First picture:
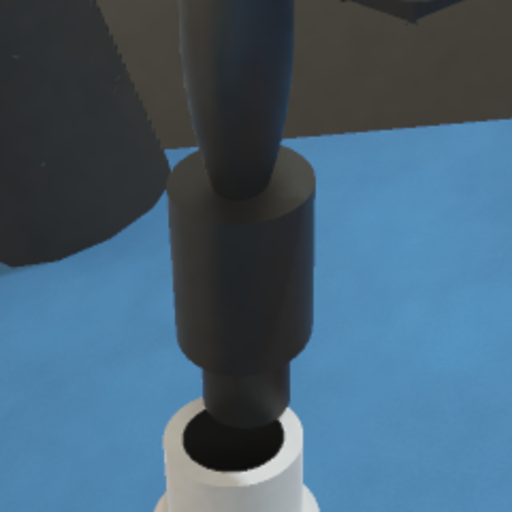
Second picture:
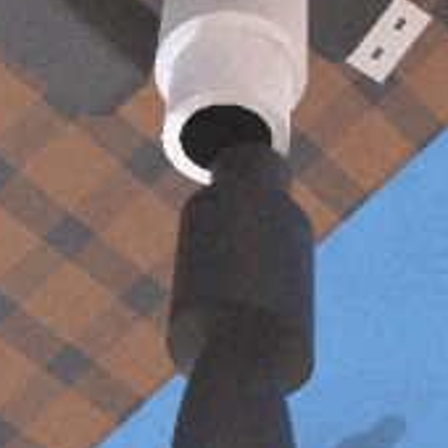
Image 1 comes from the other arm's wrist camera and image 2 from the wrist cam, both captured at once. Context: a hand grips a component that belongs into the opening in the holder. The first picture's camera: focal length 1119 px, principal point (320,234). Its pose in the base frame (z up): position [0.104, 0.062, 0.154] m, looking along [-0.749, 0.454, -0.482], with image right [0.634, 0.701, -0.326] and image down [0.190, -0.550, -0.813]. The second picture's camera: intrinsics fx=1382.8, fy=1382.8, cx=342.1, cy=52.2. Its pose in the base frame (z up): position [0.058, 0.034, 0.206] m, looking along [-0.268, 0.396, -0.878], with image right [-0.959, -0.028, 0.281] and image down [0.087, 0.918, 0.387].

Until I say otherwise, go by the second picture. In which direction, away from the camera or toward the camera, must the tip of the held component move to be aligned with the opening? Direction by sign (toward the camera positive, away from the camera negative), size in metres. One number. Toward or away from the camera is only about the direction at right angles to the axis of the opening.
+0.003
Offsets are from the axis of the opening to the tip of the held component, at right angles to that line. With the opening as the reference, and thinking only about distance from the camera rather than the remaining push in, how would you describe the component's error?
Further from the camera than the target
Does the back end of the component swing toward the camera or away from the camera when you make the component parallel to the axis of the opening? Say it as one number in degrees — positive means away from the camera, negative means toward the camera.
0
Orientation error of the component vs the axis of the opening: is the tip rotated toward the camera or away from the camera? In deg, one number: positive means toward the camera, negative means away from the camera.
0
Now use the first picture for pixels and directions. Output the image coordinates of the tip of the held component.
(246,400)
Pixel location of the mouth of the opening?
(233,436)
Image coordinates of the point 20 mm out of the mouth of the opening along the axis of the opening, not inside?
(226,220)
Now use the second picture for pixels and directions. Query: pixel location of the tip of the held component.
(250,171)
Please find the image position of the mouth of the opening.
(226,139)
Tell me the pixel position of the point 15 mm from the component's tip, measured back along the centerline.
(244,297)
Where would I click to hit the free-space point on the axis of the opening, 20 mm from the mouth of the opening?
(213,312)
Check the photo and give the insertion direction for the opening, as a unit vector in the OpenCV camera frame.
[-0.02, -0.60, 0.80]
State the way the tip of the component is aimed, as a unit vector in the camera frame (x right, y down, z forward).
[-0.02, -0.60, 0.80]
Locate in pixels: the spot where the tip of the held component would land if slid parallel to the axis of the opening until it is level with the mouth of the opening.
(251,168)
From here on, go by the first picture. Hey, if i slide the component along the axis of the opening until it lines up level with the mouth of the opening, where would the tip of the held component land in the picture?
(247,404)
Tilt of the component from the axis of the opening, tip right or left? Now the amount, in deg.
0°
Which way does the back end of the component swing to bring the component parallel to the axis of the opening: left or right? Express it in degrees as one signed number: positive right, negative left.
0
